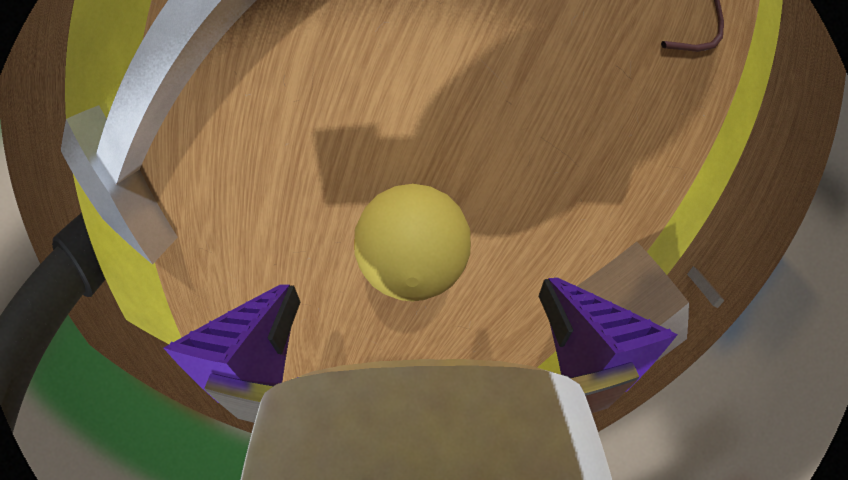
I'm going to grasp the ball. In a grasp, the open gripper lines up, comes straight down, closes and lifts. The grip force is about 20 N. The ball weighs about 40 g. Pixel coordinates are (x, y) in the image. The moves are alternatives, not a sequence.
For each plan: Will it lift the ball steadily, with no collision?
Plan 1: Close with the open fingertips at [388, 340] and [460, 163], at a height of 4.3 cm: No.
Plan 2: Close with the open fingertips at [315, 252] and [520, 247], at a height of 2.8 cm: Yes.
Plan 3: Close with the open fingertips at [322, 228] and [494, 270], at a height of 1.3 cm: Yes.
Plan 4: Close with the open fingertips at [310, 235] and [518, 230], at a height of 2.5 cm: Yes.
